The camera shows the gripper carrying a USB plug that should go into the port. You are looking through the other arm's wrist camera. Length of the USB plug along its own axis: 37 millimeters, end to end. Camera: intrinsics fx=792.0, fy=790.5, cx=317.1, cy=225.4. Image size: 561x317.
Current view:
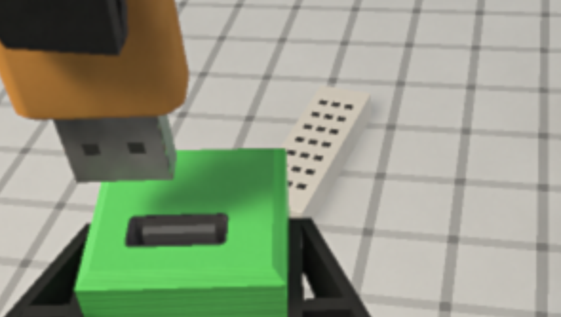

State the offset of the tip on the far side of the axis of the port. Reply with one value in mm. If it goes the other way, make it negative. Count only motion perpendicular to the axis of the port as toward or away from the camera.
2
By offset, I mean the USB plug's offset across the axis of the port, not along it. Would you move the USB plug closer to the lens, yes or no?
Yes
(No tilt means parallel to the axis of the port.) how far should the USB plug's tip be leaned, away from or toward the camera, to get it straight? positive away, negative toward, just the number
-3°
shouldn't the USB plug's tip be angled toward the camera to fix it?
yes
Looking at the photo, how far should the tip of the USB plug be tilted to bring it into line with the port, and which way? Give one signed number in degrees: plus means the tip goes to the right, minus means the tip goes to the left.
-2°
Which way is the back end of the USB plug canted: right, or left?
It's canted left.
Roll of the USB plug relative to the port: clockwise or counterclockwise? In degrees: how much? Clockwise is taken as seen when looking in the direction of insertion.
1 degree clockwise
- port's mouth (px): (177, 230)
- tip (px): (127, 169)
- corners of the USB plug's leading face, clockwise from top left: (82, 158), (177, 155), (173, 181), (75, 184)
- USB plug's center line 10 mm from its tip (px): (108, 107)
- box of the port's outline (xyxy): [126, 215, 226, 245]
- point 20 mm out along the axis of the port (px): (152, 109)
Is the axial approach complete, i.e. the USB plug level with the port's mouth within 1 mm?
no
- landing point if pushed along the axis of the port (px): (142, 228)
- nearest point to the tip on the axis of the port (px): (165, 171)
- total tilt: 3 degrees
